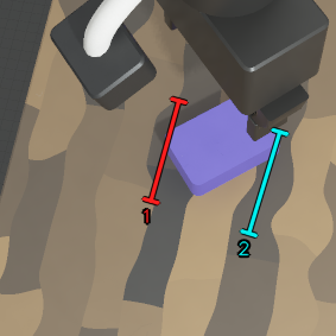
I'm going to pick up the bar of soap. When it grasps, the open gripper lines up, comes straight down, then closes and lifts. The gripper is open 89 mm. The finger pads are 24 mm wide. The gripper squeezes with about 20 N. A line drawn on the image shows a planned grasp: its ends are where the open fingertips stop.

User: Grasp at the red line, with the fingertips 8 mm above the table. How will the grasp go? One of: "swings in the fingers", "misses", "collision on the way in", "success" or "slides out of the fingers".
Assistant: slides out of the fingers
